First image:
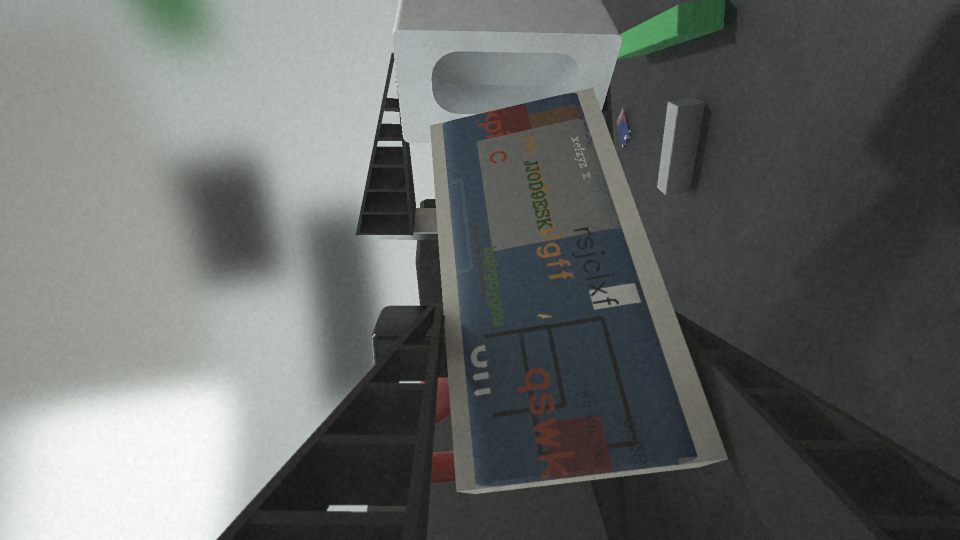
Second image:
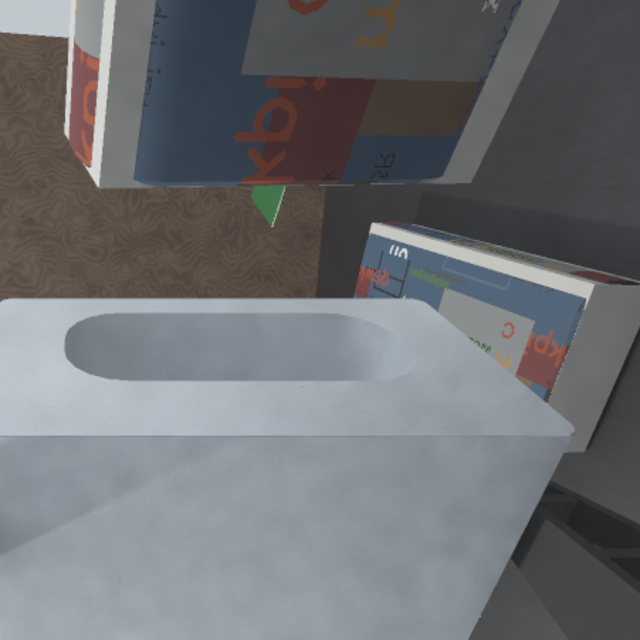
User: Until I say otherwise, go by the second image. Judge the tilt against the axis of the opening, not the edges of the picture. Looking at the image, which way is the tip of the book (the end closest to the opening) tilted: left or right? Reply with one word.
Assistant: left
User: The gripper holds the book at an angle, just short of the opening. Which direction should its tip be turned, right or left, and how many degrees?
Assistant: Right, 6 degrees
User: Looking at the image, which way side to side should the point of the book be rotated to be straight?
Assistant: Right
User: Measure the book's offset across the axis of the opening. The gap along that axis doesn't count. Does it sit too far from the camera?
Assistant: No.
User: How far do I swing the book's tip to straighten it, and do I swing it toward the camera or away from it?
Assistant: 7°, toward the camera
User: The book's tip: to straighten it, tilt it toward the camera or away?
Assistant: Toward, by 7°.
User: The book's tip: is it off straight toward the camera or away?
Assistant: Away, by 7°.
